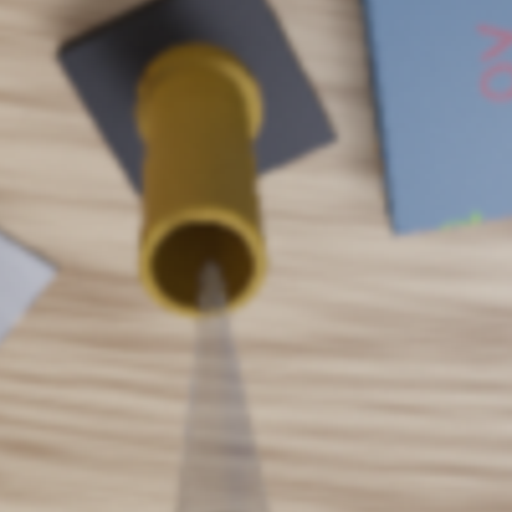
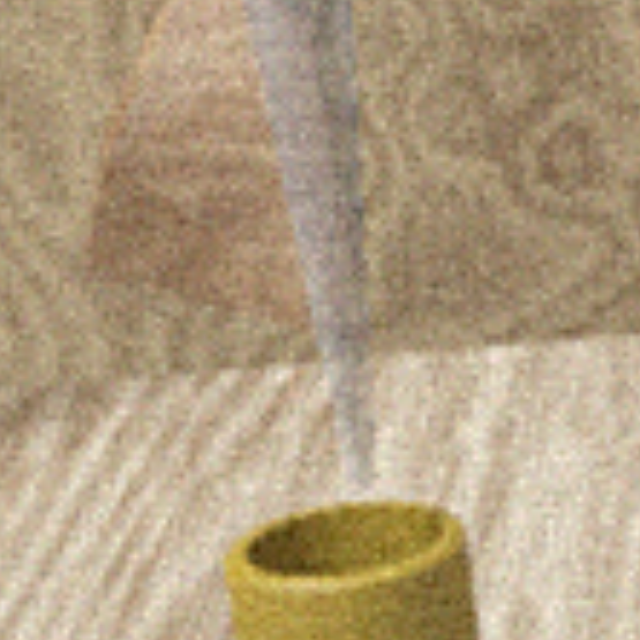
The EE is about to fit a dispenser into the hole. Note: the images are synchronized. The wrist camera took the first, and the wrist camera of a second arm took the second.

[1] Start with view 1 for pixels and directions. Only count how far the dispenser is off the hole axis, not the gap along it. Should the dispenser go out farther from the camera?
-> Yes
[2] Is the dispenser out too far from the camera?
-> No
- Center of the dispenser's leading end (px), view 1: (211, 271)
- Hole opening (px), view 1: (202, 266)
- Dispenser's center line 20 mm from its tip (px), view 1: (215, 365)
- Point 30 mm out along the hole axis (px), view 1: (205, 412)
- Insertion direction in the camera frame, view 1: [0.00, -0.33, 0.94]
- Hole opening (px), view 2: (344, 540)
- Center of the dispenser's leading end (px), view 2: (363, 483)
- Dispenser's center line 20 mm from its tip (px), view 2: (323, 186)
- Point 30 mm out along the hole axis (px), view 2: (281, 95)
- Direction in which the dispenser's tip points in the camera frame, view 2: [0.09, 0.94, 0.34]
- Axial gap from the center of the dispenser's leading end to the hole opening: 4.1 mm
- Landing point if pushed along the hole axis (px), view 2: (371, 541)
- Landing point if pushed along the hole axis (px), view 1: (210, 254)
